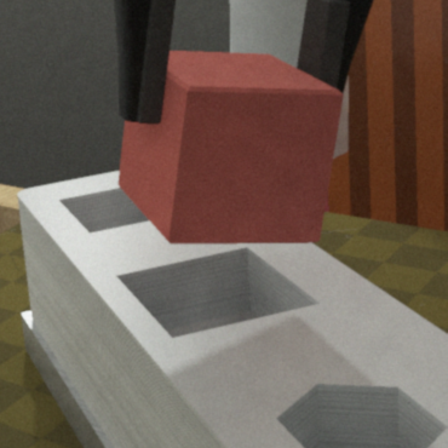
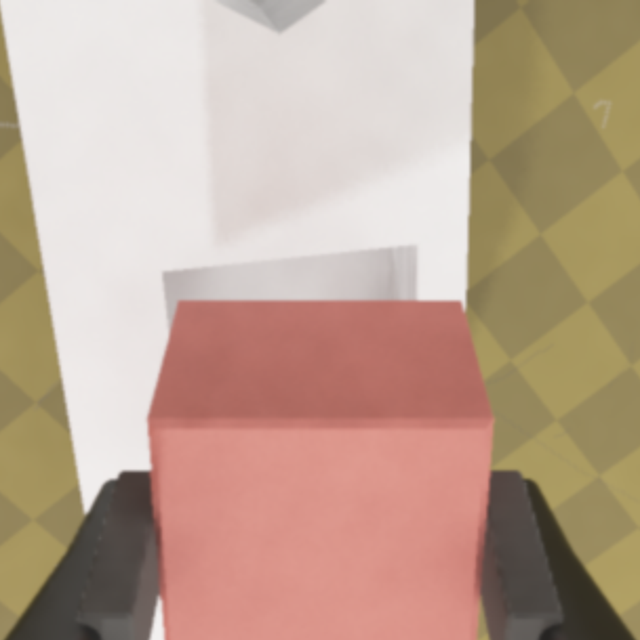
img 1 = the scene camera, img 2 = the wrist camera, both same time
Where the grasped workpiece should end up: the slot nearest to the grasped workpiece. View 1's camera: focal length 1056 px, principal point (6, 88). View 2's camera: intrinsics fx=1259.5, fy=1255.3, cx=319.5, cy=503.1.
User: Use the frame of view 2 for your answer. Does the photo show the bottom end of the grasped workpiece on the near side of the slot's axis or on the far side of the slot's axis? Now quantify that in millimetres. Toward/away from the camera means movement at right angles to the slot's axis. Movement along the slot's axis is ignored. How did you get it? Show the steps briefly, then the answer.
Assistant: View 2: leading end at (320, 423), slot at (297, 373)
View 1: leading end at (213, 214), slot at (212, 288)
Let g be the gap along the axis, d the offset away from view 2's camera, and s the offset to the right in view 2
s ≈ 0.4 mm
In view 2 it looks 8.4 mm out along the axis: 0.47 g + 0.88 d = 8.4
In view 1 it looks 19.5 mm out along the axis: 0.9 g + 0.33 d - 0.28 s = 19.5
Solving: g = 22.7 mm, d = -2.6 mm
=> near side, 2.6 mm
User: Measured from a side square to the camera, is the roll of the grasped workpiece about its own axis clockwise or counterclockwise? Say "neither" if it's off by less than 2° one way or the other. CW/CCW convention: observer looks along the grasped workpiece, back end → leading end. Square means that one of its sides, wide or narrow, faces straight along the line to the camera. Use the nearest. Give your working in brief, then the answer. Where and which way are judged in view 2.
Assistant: Across its leading end, its midline runs from (192, 423) to (447, 423)
Square to the camera, that would run from (192, 423) to (447, 423)
So it's rolled about 0°
=> neither
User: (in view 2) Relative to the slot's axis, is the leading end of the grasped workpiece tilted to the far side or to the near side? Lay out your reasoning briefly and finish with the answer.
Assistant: Leading end at (320, 423)
30 mm back along its center line: (320, 524)
If it were straight, that would be at (362, 530)
The difference has a component of 18.4 px to the near side
At about 6.1 px/mm, that's 18.4 / 6.1 = 3.0 mm
Its back end leans asin(3.0 / 30) = 6° that way, so its leading end points to the far side
=> far side
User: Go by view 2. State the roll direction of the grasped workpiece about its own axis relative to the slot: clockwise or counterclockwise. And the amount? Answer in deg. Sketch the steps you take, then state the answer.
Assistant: Across its leading end, its midline runs from (192, 423) to (447, 423)
Matched to the slot, that would run from (193, 428) to (447, 418)
So it's rolled about 2° clockwise
=> clockwise, 2°
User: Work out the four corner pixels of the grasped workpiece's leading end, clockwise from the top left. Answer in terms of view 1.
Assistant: (121, 189), (249, 189), (313, 243), (170, 244)
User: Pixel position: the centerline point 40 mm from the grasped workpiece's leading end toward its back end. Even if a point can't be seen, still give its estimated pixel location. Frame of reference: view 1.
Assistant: (232, 70)
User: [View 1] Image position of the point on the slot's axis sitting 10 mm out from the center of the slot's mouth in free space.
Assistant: (210, 255)
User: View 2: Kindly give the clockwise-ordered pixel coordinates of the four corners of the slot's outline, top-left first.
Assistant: (161, 271), (418, 243), (416, 462), (186, 493)
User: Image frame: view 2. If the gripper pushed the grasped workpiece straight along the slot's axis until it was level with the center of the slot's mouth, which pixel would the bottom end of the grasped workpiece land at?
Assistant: (294, 359)
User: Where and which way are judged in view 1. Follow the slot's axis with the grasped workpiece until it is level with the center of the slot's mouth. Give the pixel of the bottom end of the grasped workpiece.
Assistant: (218, 292)
